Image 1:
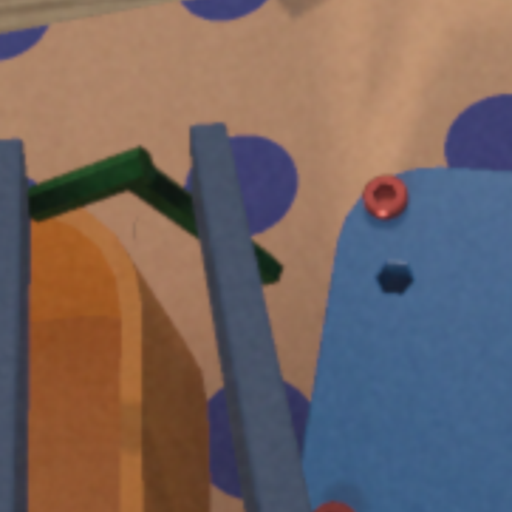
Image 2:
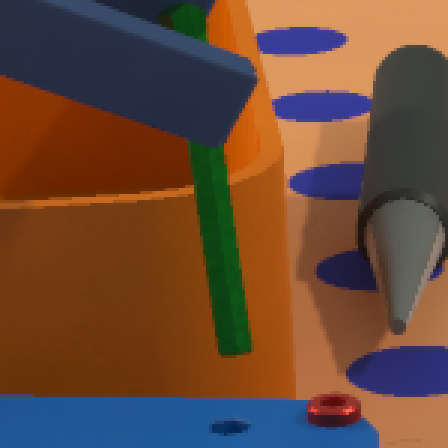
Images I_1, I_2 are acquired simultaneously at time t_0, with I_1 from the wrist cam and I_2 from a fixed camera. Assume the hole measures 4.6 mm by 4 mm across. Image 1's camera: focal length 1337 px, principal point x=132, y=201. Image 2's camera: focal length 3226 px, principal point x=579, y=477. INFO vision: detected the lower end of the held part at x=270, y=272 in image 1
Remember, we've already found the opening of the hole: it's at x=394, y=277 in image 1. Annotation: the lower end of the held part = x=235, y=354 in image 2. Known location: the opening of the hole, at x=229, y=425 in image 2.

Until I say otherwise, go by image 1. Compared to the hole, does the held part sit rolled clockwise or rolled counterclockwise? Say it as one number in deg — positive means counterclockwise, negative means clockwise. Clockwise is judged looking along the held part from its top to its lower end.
18
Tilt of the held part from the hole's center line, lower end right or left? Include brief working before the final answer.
Lower end at x=270, y=272
30 mm back along its center line: x=156, y=188
If it were straight, that would be at x=219, y=157
The difference has a component of 70.3 px left
At about 9.24 px/mm, that's 70.3 / 9.24 = 7.6 mm
Its top leans asin(7.6 / 30) = 15° that way, so its lower end points right
So: right
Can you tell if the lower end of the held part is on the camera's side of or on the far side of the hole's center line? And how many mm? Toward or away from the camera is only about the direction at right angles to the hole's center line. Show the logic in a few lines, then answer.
Image 1: lower end at x=270, y=272, hole at x=394, y=277
Image 2: lower end at x=235, y=354, hole at x=229, y=425
Let g be the gap along the axis, d the offset away from image 1's camera, and s the offset to the right in image 1
s ≈ -14.4 mm
In image 1 it looks 4.3 mm out along the axis: 0.41 g + 0.91 d + 0.09 s = 4.3
In image 2 it looks 7.6 mm out along the axis: 0.93 g + 0.1 d - 0.36 s = 7.6
Solving: g = 2.0 mm, d = 5.2 mm
So: 5.2 mm to the far side
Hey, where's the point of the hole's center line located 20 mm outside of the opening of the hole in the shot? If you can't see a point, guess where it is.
x=376, y=204
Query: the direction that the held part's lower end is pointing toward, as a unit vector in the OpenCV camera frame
[0.49, 0.34, 0.80]
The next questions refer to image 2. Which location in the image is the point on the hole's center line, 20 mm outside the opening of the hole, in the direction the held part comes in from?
x=217, y=242
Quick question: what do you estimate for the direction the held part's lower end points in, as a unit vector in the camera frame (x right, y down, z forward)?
[0.12, 0.98, 0.17]
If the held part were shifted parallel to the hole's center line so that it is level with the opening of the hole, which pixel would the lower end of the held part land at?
x=236, y=371
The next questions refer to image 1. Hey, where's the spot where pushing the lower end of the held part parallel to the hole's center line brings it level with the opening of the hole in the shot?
x=273, y=278
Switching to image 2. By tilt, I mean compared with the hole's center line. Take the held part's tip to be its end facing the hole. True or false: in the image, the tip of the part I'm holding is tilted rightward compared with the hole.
True
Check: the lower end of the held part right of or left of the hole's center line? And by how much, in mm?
1.1 mm right
